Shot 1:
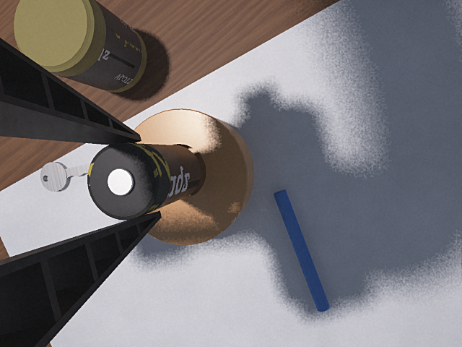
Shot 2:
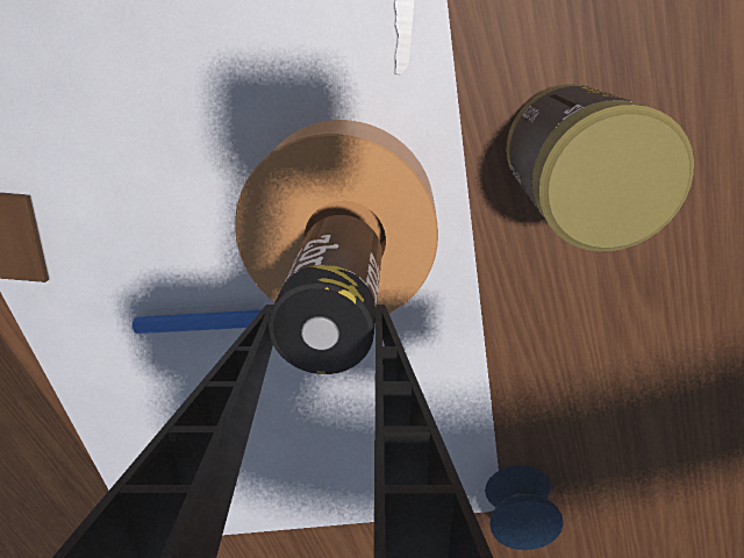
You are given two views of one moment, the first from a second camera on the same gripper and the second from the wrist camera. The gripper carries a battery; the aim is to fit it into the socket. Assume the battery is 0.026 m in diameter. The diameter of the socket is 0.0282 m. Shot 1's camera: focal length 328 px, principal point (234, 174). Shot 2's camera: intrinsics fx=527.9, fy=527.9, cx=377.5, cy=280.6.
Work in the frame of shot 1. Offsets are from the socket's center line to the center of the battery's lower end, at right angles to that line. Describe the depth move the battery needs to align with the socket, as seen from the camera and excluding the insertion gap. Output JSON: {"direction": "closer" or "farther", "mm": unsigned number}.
{"direction": "farther", "mm": 0.9}
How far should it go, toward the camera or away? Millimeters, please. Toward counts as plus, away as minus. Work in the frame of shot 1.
-0.9 mm
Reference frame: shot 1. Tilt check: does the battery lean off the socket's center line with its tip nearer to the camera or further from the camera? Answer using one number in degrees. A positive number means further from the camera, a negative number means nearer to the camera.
0
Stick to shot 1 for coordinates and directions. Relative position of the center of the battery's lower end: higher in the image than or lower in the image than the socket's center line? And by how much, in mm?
0.1 mm higher
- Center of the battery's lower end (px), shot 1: (175, 172)
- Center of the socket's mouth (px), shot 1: (179, 171)
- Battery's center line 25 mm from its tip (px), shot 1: (153, 176)
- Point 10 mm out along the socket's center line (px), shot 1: (172, 173)
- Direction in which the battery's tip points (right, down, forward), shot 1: [0.18, -0.07, 0.98]
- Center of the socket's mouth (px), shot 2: (344, 240)
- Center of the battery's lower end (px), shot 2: (342, 252)
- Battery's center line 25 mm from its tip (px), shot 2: (333, 286)
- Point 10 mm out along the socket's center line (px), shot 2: (341, 251)
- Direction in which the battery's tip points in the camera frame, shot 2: [0.05, -0.44, 0.90]
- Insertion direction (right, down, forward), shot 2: [0.05, -0.44, 0.90]
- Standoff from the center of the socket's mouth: 8.1 mm
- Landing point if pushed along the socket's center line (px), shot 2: (345, 243)
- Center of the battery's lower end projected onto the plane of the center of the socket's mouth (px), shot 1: (180, 171)
